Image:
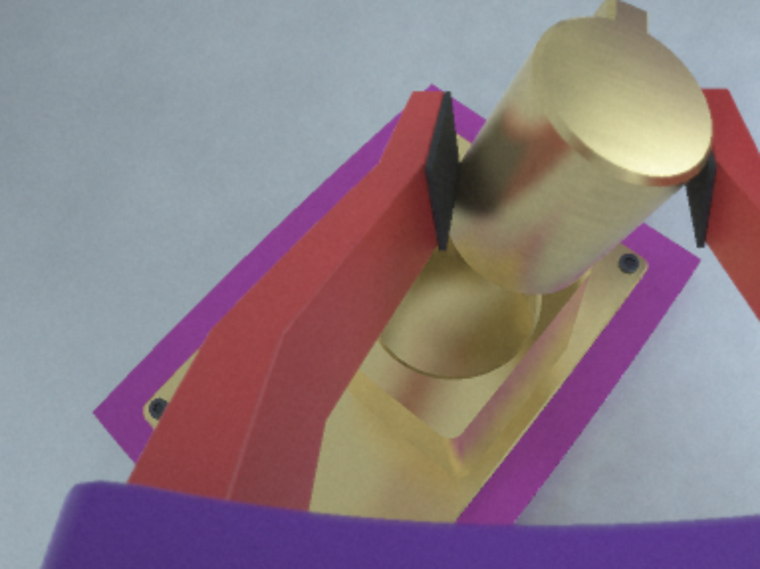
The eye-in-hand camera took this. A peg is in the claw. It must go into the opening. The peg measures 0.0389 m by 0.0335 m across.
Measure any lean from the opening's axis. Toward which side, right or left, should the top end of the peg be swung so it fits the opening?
left

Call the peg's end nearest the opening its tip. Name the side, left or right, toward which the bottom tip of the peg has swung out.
left

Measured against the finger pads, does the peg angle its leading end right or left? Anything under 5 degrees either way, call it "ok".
left

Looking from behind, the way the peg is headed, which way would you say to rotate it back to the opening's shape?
Clockwise.

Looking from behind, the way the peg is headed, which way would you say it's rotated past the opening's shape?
Counterclockwise.

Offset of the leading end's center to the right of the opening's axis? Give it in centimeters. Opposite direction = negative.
1.4

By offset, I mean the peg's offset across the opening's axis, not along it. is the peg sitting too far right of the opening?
yes

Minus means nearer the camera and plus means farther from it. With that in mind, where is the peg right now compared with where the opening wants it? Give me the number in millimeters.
+10 mm

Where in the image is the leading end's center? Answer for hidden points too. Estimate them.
(519, 221)

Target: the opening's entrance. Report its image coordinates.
(452, 294)

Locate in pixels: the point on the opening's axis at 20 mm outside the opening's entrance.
(449, 253)

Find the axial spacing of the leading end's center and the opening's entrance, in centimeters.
1.6

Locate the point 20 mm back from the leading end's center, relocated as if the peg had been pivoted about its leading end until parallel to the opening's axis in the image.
(525, 167)

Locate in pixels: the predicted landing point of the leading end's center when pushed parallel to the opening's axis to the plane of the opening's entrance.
(516, 255)
